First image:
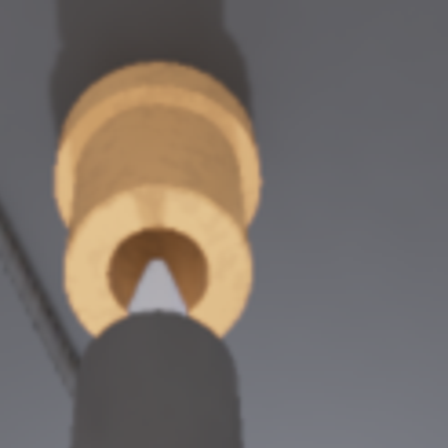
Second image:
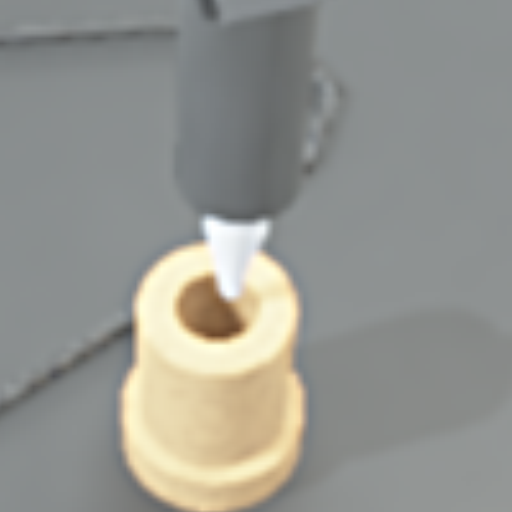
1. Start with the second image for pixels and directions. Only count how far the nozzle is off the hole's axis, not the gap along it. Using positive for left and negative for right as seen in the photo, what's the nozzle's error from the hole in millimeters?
-1.7 mm
